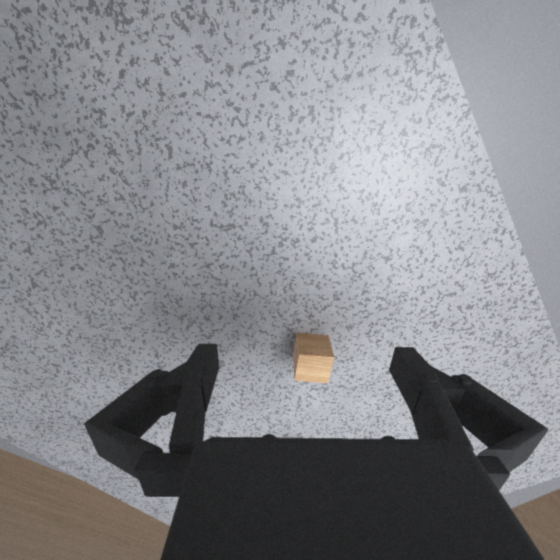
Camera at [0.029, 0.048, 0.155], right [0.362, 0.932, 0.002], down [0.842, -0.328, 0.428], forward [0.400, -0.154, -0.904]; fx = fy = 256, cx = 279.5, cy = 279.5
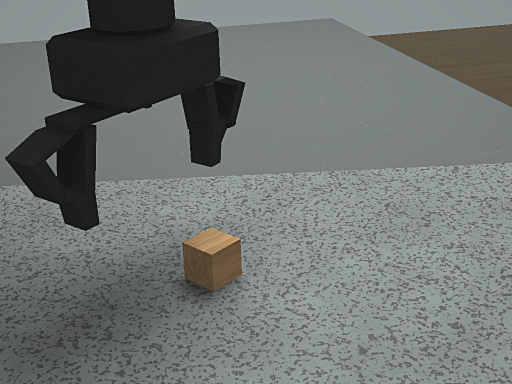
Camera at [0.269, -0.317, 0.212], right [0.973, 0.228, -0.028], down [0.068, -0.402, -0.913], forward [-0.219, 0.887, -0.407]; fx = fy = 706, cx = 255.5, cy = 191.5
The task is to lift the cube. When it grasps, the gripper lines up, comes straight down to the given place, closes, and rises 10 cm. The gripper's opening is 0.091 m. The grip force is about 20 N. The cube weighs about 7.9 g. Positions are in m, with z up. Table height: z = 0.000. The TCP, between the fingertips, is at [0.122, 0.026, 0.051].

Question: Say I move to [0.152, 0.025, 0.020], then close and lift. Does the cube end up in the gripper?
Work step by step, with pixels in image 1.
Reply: Open fingertips: [246, 358] and [380, 360]
Their height above the table: 0.020 m
Way in: clear.
The fingers overlap it by 0.003 m from their tips.
Width at the pads: 0.023 m
Once gripped, the pads press on it head-on.
Weight: about 7.9 g
Center of mass: [312, 357], 0.006 m horizontally from the middle of where it's gripped
The pads can hold that.
Answer: Yes.
